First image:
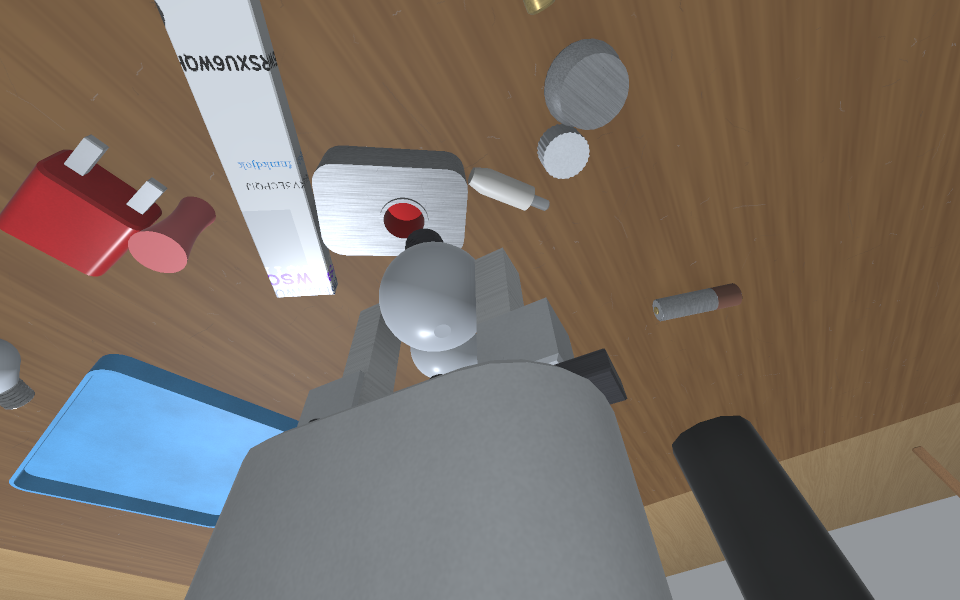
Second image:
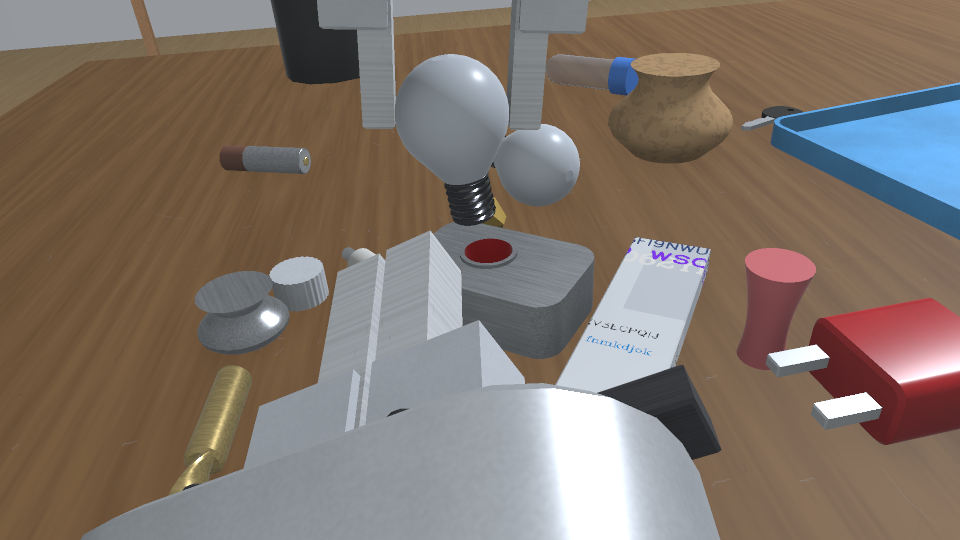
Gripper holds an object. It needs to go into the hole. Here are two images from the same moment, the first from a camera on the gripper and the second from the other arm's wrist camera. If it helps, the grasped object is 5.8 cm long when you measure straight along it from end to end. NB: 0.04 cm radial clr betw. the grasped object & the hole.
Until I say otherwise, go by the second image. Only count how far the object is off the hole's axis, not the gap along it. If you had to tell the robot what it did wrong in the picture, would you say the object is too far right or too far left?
I'd say it's too far left.

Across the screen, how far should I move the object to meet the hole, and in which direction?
4.4 mm to the right

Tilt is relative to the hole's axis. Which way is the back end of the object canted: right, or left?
It's canted left.

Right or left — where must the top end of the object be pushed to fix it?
It must be pushed to the right.

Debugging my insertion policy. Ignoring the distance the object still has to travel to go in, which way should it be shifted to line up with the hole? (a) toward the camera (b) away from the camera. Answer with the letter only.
a

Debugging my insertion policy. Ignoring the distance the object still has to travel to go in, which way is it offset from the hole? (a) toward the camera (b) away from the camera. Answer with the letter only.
b

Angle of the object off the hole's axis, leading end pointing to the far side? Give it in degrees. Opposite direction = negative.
1
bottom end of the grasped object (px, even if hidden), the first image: (424,245)
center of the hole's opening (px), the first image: (404,221)
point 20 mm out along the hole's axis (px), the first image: (402,245)
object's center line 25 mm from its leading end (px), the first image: (430,275)
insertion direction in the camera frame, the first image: [-0.11, -0.63, 0.77]
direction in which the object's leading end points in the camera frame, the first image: [-0.22, -0.56, 0.80]
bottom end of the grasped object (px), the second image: (474,215)
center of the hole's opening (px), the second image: (488,250)
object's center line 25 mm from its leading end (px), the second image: (460,153)
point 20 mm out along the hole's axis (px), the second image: (485,201)
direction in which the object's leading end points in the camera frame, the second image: [0.19, 0.82, 0.54]
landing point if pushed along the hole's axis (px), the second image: (475,238)
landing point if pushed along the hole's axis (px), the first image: (424,233)

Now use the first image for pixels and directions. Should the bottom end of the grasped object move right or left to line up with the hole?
left

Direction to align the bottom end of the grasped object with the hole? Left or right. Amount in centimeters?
left, 0.90 cm
